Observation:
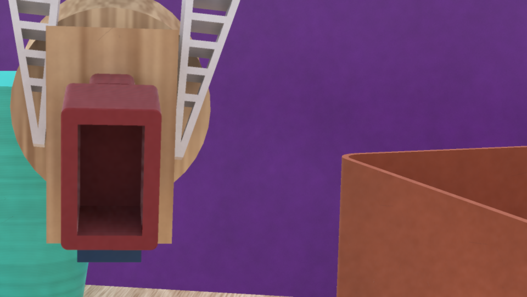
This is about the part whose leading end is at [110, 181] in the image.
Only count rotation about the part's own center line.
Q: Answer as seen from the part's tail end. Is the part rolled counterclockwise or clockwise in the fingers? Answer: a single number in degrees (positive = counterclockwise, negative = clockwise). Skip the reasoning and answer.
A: -5
